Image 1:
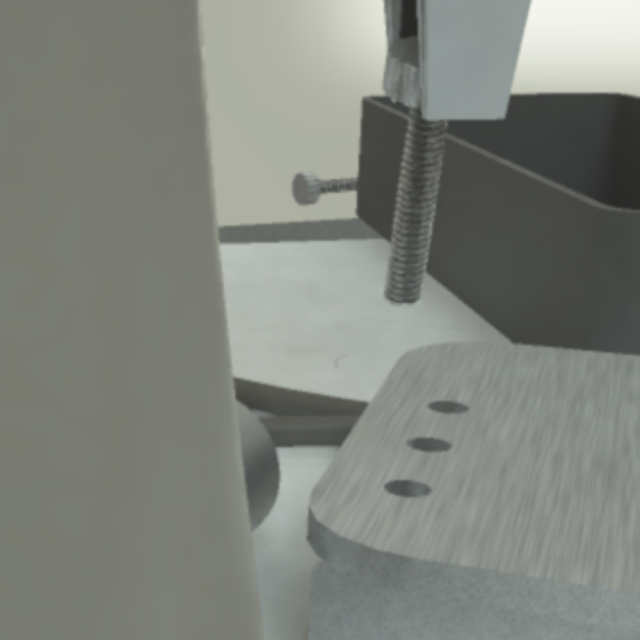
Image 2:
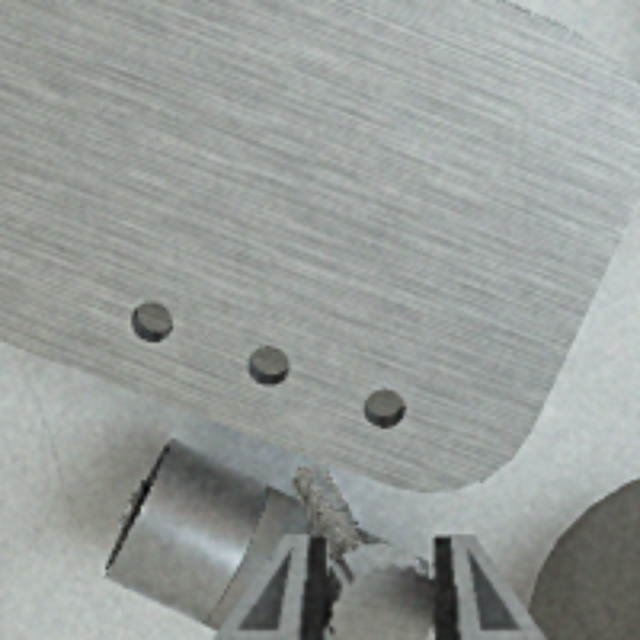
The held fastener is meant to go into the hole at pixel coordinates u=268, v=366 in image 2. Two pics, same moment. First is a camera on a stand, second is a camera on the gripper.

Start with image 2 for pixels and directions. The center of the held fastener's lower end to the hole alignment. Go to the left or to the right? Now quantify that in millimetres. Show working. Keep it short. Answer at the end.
Tip at [310, 479], hole at [268, 366]
Gap along the axis ≈ 23.3 mm
Pushed straight in, it lands at [319, 409]
Its miss has a component of 57.5 px to the right
Scale that way ≈ 6.87 px/mm
Offset = 57.5 / 6.87 = 8.4 mm
So: 8.4 mm left

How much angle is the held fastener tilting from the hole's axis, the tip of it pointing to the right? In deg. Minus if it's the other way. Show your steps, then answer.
Tip at [310, 479]
30 mm back along its center line: [374, 594]
If it were straight, that would be at [296, 601]
The difference has a component of 76.1 px to the right
At about 9.34 px/mm, that's 76.1 / 9.34 = 8.1 mm
Its rear end leans asin(8.1 / 30) = 16° that way, so its tip points to the left
So: -16

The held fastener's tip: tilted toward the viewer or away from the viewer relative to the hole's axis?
Away

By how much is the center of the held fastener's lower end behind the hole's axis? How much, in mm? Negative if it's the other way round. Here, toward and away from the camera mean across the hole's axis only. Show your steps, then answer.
Image 2: tip at [310, 479], hole at [268, 366]
Image 1: tip at [402, 298], hole at [429, 444]
Let g be the gap along the axis, d the offset away from image 2's camera, and s the offset to the right in image 2
s ≈ 8.4 mm
In image 2 it looks 12.9 mm out along the axis: 0.36 g + 0.93 d - 0.06 s = 12.9
In image 1 it looks 19.1 mm out along the axis: 0.94 g - 0.02 d - 0.33 s = 19.1
Solving: g = 23.4 mm, d = 5.4 mm
So: 5.4
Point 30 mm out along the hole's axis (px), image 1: [444, 238]
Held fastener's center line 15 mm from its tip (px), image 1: [416, 197]
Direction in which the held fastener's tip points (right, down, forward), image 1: [0.02, 0.84, 0.54]
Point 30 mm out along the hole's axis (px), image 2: [247, 452]
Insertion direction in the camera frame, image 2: [0.00, -0.27, 0.96]
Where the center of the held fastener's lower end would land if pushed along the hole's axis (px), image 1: [391, 462]

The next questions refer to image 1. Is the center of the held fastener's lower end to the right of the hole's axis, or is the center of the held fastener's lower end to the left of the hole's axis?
Left

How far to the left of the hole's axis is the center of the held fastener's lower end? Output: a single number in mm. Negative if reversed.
4.9
